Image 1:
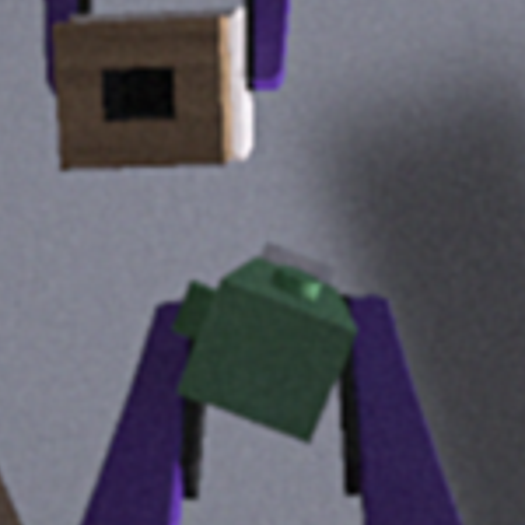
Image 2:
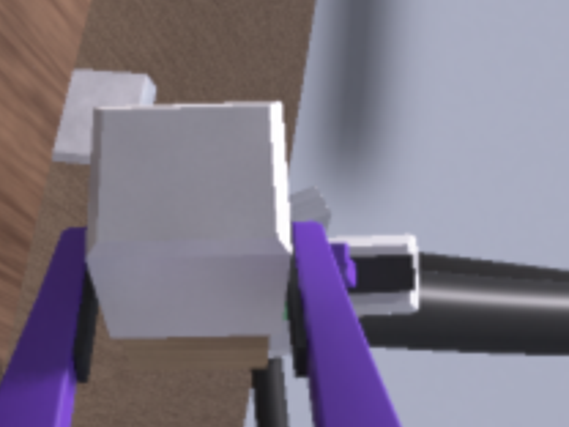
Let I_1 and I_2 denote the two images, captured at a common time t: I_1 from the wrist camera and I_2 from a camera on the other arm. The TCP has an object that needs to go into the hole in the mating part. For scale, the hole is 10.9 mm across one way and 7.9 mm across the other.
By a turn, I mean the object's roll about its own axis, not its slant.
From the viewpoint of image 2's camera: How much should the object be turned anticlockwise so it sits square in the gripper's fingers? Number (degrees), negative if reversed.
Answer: -23
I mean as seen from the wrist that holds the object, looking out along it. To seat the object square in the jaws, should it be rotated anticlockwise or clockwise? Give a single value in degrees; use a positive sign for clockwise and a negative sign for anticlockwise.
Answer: -23
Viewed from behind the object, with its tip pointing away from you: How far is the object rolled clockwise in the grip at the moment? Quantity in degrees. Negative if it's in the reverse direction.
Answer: 23
